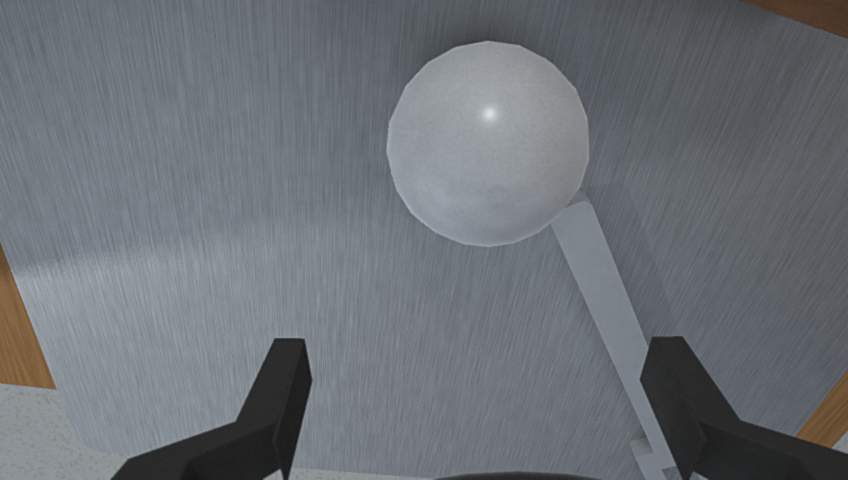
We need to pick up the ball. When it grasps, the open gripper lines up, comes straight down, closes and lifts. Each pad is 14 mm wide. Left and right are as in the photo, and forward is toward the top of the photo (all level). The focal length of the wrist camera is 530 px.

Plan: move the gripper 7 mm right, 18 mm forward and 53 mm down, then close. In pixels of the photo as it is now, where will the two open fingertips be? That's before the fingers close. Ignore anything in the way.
(357, 192) and (622, 189)

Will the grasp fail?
No.

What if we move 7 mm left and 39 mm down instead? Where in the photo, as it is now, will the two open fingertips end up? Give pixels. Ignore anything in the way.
(311, 265) and (578, 263)

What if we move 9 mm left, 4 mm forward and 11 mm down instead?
(282, 317) and (598, 315)

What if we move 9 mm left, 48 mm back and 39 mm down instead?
(321, 376) and (550, 375)

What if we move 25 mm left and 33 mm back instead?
(234, 443) and (527, 443)
